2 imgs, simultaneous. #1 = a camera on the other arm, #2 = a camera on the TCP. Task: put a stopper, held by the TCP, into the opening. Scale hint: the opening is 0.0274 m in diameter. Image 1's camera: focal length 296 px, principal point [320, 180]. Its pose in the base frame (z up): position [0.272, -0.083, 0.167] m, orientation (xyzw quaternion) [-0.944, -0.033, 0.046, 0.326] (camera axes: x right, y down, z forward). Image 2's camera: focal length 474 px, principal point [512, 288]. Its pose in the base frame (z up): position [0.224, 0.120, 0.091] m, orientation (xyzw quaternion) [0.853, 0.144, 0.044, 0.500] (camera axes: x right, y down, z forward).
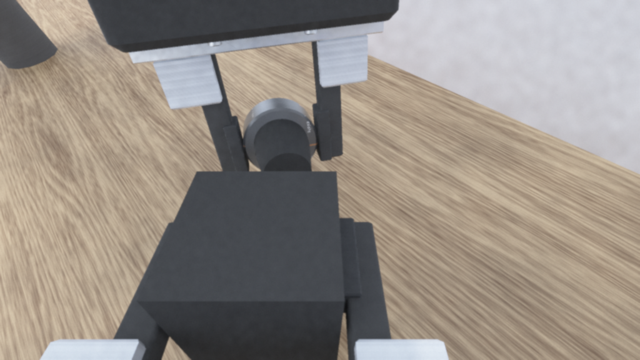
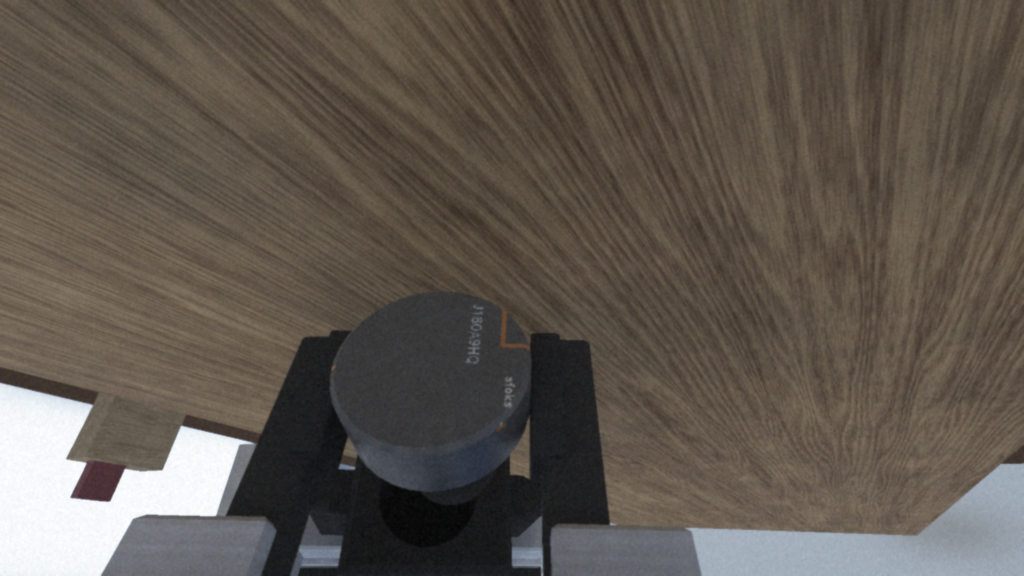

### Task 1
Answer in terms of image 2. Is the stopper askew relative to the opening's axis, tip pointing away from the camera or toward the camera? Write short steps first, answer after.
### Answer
Tip at [453, 462]
30 mm back along its center line: [439, 396]
If it were straight, that would be at [469, 415]
The difference has a component of 11.5 px away from the camera
At about 4.63 px/mm, that's 11.5 / 4.63 = 2.5 mm
Its back end leans asin(2.5 / 30) = 5° that way, so its tip points toward the camera
Answer: toward
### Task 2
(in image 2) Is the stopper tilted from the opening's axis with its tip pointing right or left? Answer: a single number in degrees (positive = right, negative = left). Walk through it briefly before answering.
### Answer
Tip at [453, 462]
30 mm back along its center line: [439, 396]
If it were straight, that would be at [469, 415]
The difference has a component of 33.7 px left
At about 4.9 px/mm, that's 33.7 / 4.9 = 6.9 mm
Its back end leans asin(6.9 / 30) = 13° that way, so its tip points right
Answer: +13
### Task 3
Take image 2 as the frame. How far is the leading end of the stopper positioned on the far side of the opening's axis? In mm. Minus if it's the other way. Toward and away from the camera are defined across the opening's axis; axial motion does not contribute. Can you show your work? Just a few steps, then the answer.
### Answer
Image 2: tip at [453, 462], opening at [429, 492]
Image 1: tip at [287, 174], opening at [270, 207]
Let g be the gap along the axis, d the offset away from image 2's camera, and s the offset to the right in image 2
s ≈ 4.1 mm
In image 2 it looks 7.9 mm out along the axis: 0.25 g + 0.97 d - 0.05 s = 7.9
In image 1 it looks 15.1 mm out along the axis: 0.75 g - 0.59 d + 0.28 s = 15.1
Solving: g = 20.9 mm, d = 3.0 mm
Answer: +3.0
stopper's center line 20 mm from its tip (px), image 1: [283, 151]
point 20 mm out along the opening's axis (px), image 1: [276, 172]
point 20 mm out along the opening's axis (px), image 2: [434, 470]
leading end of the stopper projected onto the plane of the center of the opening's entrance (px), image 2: [446, 485]
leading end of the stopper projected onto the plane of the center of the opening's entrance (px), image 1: [283, 211]
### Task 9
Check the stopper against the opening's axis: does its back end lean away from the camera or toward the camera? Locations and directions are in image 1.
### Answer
away
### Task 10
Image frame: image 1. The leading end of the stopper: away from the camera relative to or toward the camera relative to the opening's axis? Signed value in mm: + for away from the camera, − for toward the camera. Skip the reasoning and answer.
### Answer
+1.1
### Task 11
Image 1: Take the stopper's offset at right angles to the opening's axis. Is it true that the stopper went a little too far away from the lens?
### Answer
Yes
